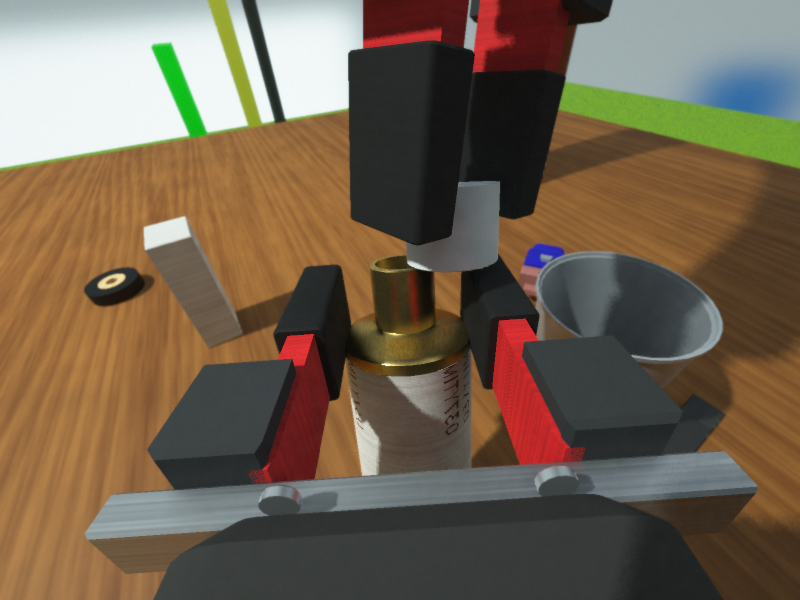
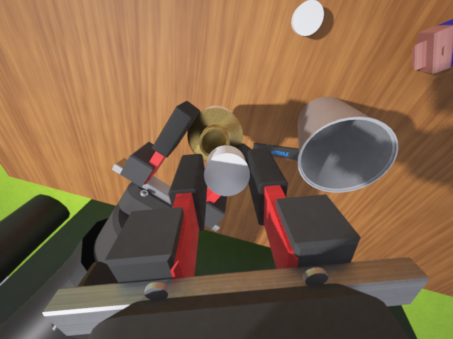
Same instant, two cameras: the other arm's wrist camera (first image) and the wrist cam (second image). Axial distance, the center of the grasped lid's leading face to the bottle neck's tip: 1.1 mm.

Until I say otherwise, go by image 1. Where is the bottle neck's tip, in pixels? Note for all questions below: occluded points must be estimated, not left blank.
(401, 262)
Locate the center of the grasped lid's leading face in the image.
(451, 259)
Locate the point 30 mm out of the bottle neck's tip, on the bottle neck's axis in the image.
(392, 141)
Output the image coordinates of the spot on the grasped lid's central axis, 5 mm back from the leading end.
(451, 240)
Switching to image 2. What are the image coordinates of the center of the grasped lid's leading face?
(226, 164)
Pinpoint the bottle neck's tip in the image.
(214, 143)
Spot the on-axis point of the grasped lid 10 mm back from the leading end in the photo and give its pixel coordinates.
(226, 170)
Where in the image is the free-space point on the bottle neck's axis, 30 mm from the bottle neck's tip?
(212, 157)
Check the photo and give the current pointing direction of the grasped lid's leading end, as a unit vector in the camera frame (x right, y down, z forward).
[-0.04, -0.33, 0.94]
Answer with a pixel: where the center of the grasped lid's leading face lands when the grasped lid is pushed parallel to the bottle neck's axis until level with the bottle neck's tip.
(226, 163)
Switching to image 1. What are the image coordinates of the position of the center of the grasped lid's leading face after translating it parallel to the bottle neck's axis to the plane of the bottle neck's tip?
(451, 264)
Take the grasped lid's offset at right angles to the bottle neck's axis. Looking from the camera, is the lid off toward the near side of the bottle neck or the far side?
Near side
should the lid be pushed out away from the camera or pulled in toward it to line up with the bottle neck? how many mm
pushed out away from the camera, 4.9 mm
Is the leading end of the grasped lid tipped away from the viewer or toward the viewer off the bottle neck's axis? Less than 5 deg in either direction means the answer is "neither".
neither
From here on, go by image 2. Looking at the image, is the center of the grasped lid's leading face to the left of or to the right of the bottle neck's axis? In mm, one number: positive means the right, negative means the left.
6.7
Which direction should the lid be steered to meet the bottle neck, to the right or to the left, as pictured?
It should be steered to the left.
